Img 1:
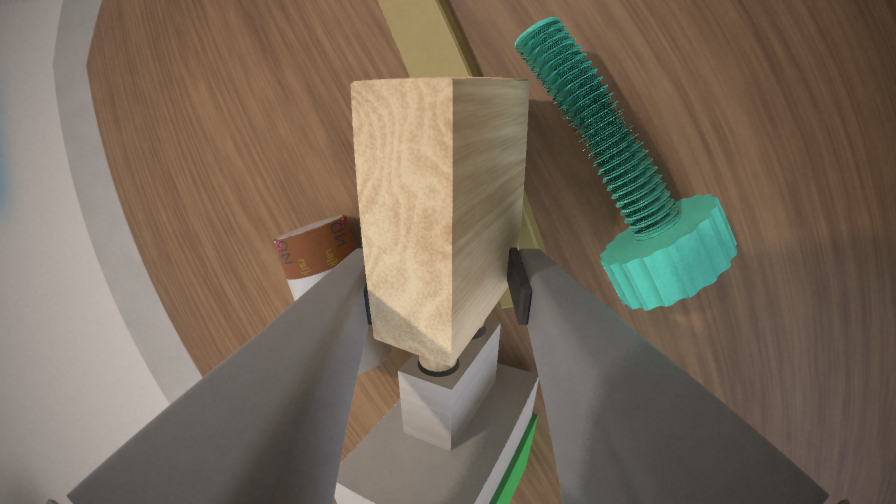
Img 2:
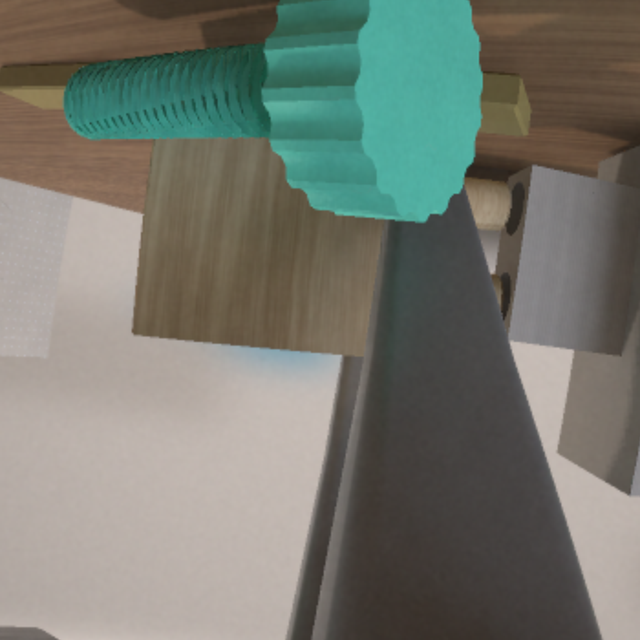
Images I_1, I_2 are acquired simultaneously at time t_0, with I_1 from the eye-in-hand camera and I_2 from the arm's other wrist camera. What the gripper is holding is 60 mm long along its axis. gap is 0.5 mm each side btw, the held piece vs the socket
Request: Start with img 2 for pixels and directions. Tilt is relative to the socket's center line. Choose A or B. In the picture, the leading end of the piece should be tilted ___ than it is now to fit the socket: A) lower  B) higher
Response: A
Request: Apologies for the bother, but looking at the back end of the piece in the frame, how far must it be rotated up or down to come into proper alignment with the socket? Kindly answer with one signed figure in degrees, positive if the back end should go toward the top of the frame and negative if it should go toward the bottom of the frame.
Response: +4°
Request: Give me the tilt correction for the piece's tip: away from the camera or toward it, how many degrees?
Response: Toward the camera, 2°
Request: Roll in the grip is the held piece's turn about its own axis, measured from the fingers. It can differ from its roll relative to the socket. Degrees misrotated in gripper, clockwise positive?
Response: +27°
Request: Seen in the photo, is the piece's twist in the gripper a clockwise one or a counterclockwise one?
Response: It's a clockwise twist.
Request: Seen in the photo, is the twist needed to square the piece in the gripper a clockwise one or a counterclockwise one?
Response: It's a counterclockwise twist.
